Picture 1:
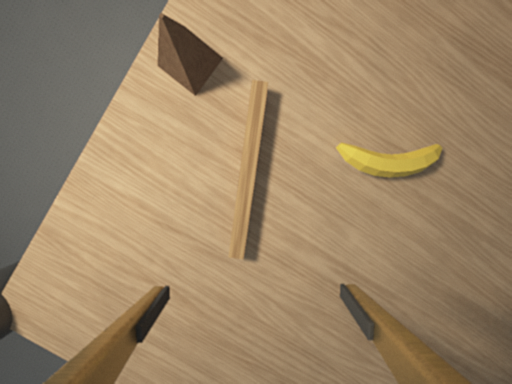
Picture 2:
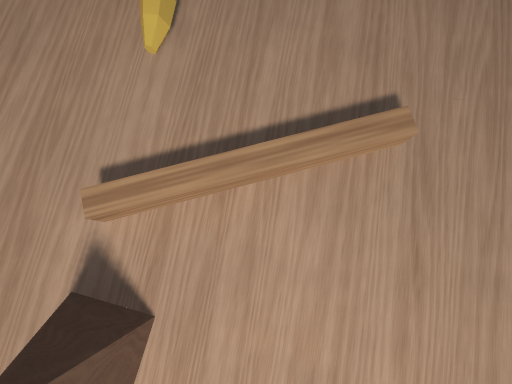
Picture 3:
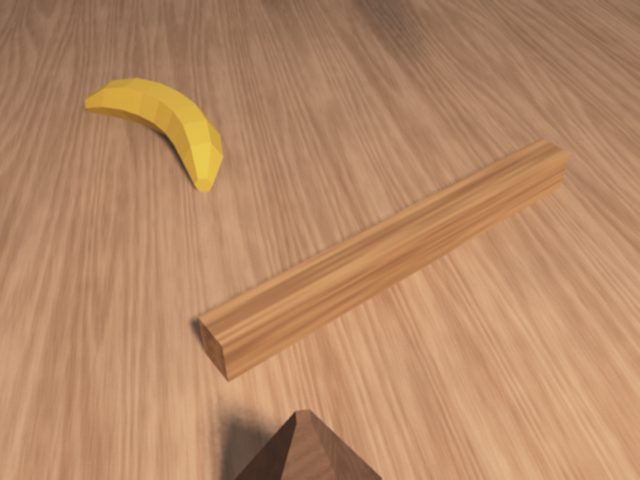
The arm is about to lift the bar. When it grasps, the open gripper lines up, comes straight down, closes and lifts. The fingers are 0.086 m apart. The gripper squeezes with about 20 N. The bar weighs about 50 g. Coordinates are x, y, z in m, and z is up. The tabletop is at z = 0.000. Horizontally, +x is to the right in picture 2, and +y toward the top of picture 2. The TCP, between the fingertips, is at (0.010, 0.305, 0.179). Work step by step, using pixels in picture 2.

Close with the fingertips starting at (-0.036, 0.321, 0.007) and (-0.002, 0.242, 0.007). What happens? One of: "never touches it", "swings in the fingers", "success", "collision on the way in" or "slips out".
Open fingertips: (252, 104) and (306, 219)
Their height above the table: 0.007 m
Way in: clear.
The fingers overlap it by 0.015 m from their tips.
Width at the pads: 0.018 m
Once gripped, the pads press on it about 5° from head-on.
Weight: about 50 g
Center of mass: (252, 165), 0.018 m horizontally from the middle of where it's gripped
The pads can hold that.
Answer: success
